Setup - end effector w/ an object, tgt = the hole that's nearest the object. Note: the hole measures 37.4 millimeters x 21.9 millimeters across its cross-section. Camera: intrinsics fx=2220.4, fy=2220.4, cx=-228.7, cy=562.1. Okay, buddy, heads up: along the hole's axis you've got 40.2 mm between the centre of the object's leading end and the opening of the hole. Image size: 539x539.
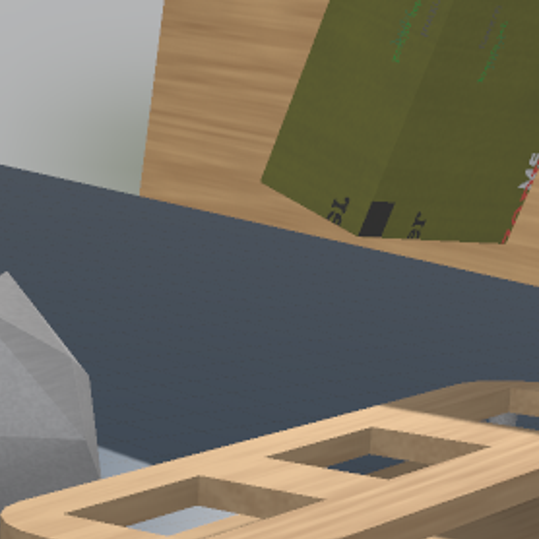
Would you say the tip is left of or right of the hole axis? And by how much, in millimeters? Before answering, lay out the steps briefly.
Tip at (384, 213), hole at (379, 451)
Gap along the axis ≈ 40.2 mm
Pushed straight in, it lands at (359, 466)
Its miss has a component of 18.5 px left
Scale that way ≈ 6.36 px/mm
Offset = 18.5 / 6.36 = 2.9 mm
=> 2.9 mm left
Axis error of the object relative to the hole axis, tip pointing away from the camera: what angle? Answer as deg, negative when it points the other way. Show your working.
If it were straight, the object would be seen about 85° from end-on
It's seen about 78° from end-on
Its rear end leans 85 - 78 = 7° toward the camera, so its tip points away from the camera
=> 7
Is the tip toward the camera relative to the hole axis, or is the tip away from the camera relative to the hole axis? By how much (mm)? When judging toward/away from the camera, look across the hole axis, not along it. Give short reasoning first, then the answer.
Tip at (384, 213), hole at (379, 451)
Gap along the axis ≈ 40.2 mm
Pushed straight in, it lands at (359, 466)
Its miss has a component of 15.8 px toward the camera
Scale that way ≈ 1.23 px/mm
Offset = 15.8 / 1.23 = 12.8 mm
=> 12.8 mm toward
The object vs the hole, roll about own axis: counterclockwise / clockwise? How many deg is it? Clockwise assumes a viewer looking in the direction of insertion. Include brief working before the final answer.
Across its tip, its midline runs from (336, 187) to (433, 240)
Matched to the hole, that would run from (328, 187) to (441, 240)
So it's rolled about 12° clockwise
=> 12° clockwise
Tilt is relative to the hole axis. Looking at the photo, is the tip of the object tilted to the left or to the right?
To the left.
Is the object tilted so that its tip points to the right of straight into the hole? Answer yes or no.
no
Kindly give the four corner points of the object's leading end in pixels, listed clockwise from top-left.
(259, 182), (408, 192), (505, 244), (357, 237)
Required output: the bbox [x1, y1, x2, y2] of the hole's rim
[263, 426, 491, 479]
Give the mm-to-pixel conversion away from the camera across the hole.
1.2
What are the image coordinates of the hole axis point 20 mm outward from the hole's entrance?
(391, 331)
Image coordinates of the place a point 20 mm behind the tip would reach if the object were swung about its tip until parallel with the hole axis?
(396, 82)
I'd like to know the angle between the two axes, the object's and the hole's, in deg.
18
